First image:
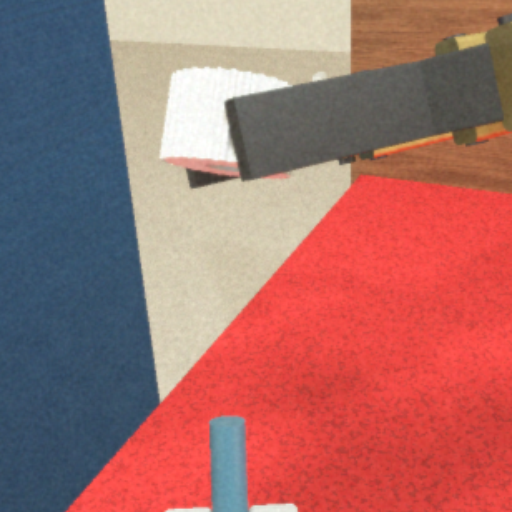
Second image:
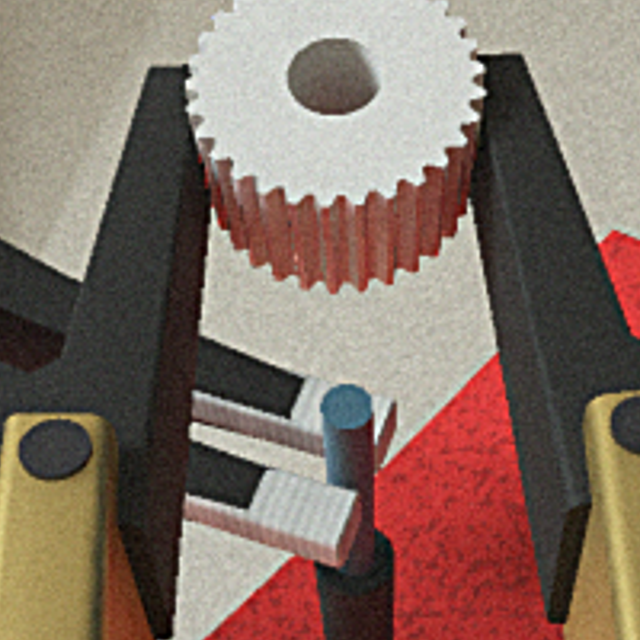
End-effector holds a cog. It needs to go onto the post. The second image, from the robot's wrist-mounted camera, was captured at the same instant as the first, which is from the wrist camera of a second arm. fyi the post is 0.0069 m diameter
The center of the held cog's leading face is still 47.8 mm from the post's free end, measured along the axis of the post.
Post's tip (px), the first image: [227, 421]
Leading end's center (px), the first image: [225, 168]
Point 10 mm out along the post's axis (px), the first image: [225, 367]
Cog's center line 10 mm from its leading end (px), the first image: [232, 117]
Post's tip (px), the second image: [346, 406]
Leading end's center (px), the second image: [340, 174]
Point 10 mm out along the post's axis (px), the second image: [345, 366]
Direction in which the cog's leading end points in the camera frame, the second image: [-0.01, 0.59, 0.81]
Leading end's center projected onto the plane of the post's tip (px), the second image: [350, 416]
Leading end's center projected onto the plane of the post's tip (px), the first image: [234, 419]
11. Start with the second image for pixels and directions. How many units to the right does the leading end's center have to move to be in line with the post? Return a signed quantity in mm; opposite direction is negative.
0
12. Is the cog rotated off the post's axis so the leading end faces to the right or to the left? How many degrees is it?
1° right
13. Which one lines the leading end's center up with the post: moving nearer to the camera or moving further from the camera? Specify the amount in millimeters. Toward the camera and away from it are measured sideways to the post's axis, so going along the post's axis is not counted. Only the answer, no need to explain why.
2 mm further
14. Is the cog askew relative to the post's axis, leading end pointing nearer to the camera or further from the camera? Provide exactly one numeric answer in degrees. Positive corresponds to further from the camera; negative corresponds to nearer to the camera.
10
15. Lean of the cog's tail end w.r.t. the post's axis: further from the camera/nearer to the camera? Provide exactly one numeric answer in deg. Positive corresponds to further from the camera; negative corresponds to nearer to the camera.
-10
